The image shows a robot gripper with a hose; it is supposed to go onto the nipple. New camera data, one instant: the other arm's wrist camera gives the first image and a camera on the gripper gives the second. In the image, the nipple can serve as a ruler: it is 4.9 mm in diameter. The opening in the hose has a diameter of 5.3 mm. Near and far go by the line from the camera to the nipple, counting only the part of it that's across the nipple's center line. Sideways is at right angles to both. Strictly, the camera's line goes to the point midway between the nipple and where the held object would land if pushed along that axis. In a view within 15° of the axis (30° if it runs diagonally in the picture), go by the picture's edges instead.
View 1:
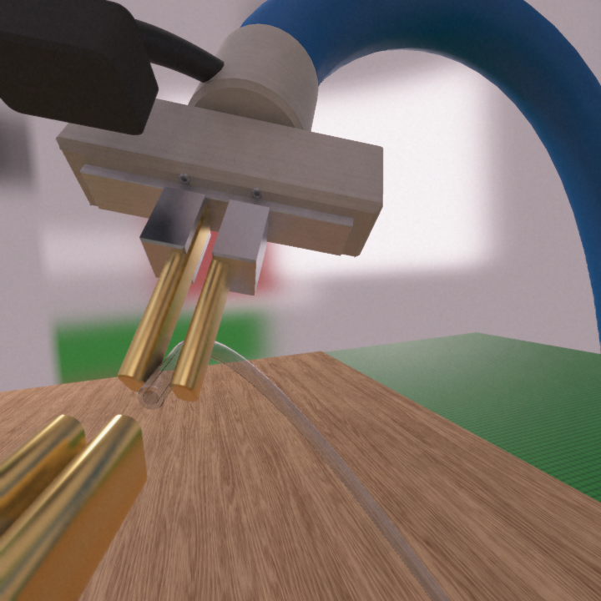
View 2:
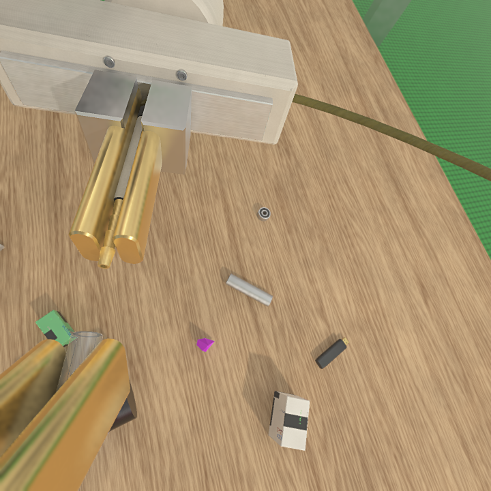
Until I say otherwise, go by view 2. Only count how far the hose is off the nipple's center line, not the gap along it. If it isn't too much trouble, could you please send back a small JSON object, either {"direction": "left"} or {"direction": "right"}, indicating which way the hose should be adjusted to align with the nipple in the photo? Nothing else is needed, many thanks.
{"direction": "left"}
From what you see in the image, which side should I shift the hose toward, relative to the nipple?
The left
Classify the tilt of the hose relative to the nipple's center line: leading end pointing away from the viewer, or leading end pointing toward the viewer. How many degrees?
Away, 1.2 deg
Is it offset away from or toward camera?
Away
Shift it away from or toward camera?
Toward
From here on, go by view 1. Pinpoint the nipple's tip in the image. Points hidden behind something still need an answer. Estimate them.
[114, 433]
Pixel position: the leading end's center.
[150, 398]
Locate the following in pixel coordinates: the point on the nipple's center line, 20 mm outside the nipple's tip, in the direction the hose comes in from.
[146, 395]
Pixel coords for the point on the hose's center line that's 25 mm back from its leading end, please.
[174, 365]
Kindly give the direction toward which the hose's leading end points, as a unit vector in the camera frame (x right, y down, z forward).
[0.04, 0.24, -0.97]
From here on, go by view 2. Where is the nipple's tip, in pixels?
[103, 266]
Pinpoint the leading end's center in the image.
[87, 334]
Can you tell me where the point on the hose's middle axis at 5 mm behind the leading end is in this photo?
[83, 351]
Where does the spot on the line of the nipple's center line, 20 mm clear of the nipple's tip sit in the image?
[87, 324]
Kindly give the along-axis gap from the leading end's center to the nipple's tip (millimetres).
22.6 mm
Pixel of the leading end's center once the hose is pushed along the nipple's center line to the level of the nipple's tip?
[105, 269]
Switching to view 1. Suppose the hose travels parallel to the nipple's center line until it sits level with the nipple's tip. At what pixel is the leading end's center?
[115, 441]
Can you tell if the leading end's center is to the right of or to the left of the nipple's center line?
Right
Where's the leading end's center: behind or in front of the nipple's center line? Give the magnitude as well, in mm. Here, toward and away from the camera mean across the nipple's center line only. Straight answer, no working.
Behind, 1.8 mm
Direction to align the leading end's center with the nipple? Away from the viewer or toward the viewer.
Toward
